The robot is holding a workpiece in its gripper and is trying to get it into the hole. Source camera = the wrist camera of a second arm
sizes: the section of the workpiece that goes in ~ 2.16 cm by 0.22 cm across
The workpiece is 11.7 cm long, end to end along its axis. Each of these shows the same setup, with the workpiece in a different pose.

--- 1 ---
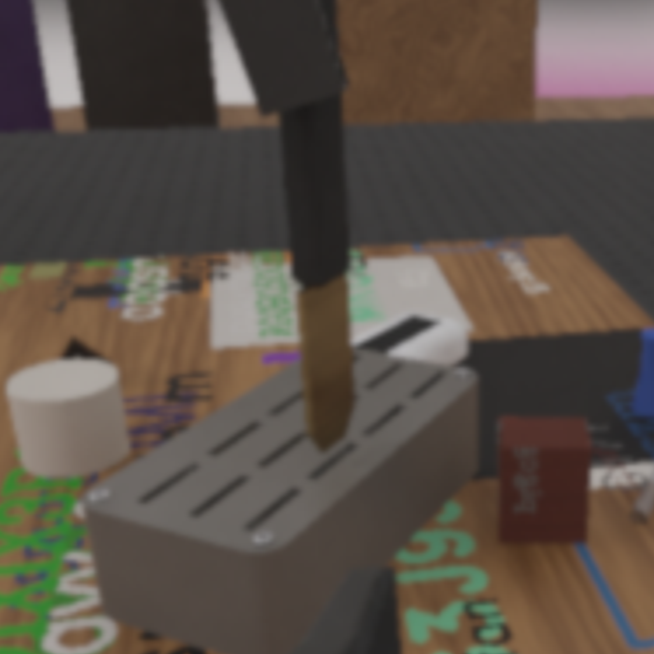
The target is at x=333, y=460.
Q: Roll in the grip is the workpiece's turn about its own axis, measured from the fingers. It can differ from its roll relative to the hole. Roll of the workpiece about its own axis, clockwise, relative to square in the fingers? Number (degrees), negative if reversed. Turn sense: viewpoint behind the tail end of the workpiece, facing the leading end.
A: 30
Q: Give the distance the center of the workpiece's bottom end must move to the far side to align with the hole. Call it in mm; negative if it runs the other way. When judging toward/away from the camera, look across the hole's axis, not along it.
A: 0
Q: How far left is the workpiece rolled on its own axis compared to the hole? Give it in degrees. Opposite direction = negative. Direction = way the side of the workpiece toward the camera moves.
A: 0
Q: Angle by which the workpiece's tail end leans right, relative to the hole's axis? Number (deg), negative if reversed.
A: 0
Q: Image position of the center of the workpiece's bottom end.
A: x=333, y=444
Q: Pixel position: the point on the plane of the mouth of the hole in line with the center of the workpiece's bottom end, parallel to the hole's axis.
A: x=334, y=459

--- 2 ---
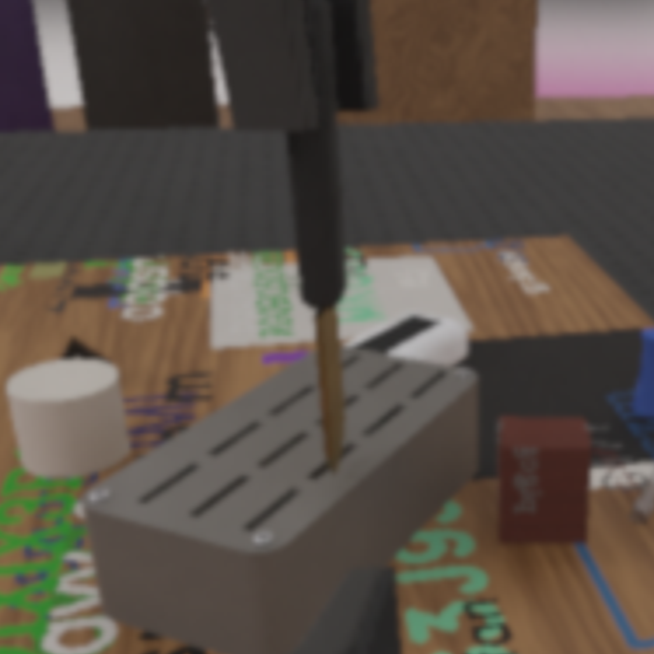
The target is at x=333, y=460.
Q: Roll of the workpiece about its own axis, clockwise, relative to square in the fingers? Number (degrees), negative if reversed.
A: -23
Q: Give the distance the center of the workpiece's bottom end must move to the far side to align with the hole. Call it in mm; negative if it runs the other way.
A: 6
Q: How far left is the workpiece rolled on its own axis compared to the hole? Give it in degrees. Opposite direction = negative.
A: -23
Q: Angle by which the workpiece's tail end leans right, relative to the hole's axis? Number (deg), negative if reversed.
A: -1
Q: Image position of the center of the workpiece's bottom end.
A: x=337, y=463
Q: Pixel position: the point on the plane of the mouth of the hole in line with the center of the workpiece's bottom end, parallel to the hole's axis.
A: x=337, y=470

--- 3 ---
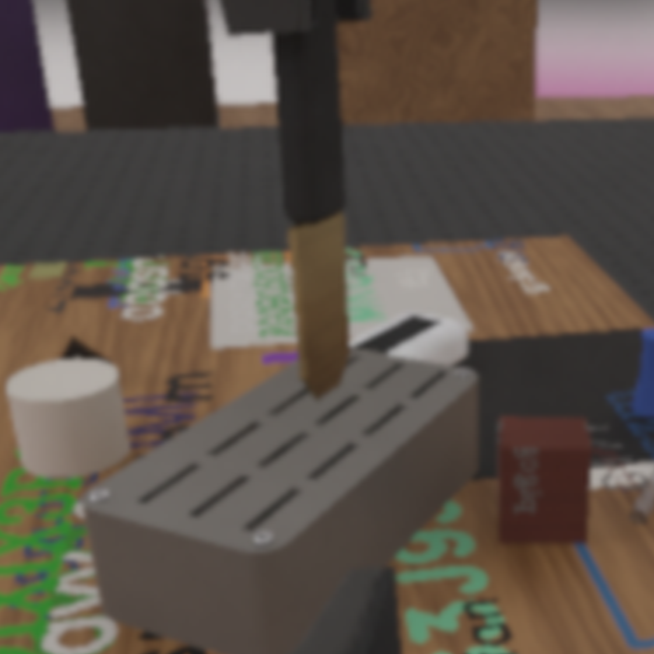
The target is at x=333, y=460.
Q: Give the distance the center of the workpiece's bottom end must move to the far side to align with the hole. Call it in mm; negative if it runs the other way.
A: 0
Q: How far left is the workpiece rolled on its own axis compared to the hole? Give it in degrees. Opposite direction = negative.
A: 0
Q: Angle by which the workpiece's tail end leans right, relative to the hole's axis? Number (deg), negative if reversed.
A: 0
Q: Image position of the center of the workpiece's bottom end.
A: x=327, y=392
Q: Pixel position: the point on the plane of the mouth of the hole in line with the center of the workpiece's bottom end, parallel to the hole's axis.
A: x=332, y=460

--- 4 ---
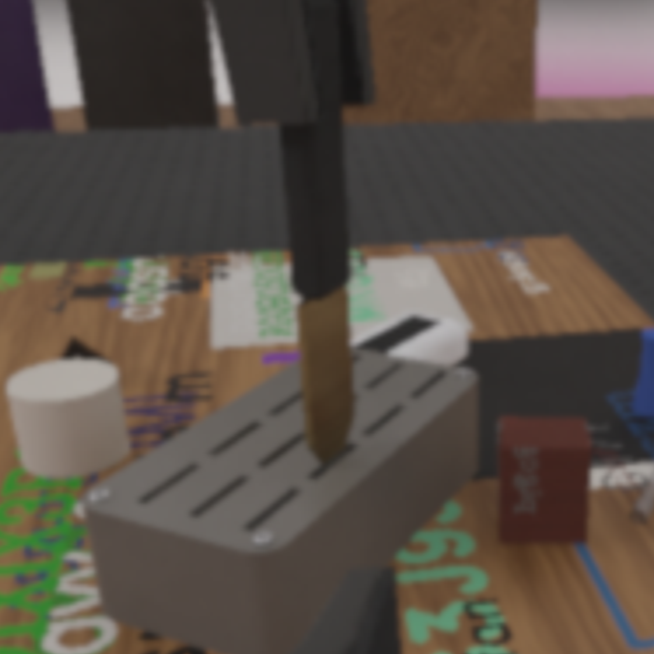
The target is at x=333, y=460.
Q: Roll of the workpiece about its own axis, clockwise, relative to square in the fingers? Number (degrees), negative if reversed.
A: 0
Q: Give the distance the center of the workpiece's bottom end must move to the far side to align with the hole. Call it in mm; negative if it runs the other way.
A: 0
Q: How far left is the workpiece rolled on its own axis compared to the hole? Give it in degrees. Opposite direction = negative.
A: 0
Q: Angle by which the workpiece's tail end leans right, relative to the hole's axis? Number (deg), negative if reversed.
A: 0
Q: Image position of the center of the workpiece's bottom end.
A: x=333, y=455
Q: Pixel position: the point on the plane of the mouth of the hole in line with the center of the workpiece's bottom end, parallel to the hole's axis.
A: x=333, y=460

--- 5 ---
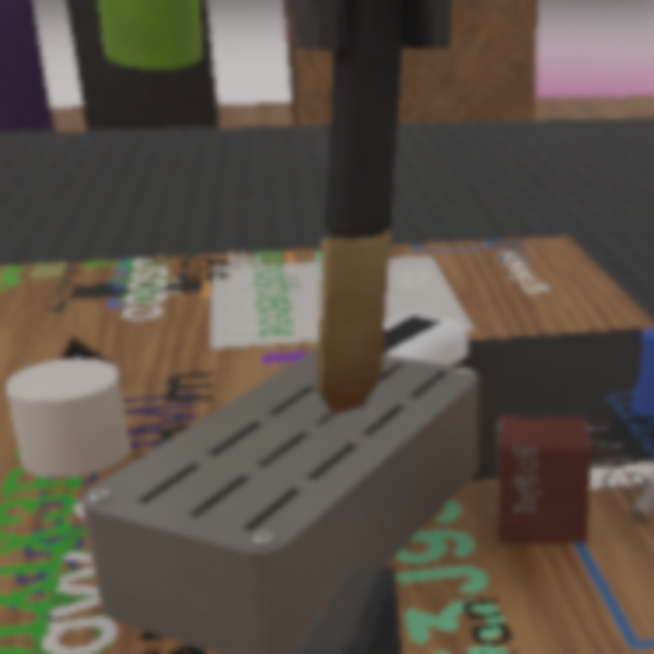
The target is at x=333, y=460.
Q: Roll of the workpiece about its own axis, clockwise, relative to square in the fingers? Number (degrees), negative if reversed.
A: -26
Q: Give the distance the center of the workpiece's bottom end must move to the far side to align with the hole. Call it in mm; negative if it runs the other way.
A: 3
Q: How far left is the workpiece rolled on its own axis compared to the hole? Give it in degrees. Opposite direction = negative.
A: 16
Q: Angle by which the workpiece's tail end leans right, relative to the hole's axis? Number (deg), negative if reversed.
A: 6
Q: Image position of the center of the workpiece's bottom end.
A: x=348, y=410
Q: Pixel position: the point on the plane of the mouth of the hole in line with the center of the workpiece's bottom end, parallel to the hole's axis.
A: x=351, y=464
